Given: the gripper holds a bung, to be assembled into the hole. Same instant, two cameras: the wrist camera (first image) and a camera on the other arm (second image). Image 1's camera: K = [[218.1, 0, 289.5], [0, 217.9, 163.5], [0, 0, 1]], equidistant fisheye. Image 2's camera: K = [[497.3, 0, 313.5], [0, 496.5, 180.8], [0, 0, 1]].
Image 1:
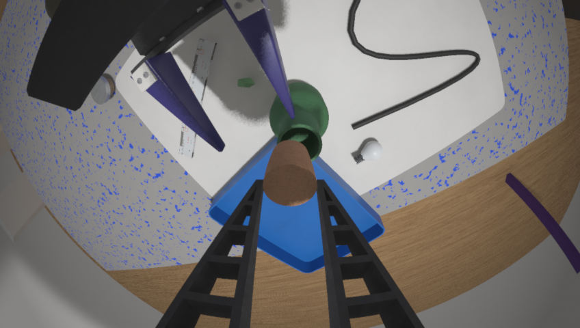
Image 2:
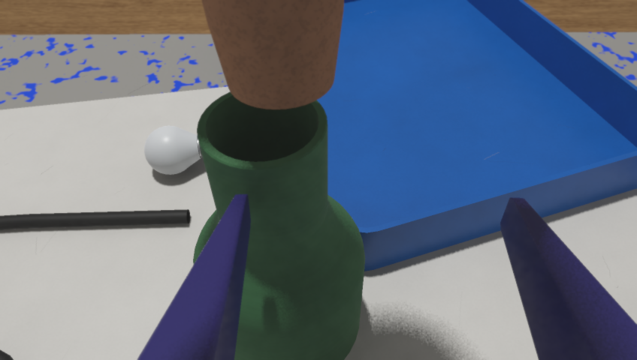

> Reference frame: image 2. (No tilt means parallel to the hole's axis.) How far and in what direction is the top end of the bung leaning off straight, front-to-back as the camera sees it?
3.3° away from the camera

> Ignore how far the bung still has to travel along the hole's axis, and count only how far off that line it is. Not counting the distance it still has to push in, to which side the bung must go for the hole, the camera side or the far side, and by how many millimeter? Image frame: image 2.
To the far side, 3.2 mm.

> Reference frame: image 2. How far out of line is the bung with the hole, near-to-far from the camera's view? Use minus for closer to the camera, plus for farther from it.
-3.2 mm

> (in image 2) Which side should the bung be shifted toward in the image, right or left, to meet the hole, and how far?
Left, 5.7 mm
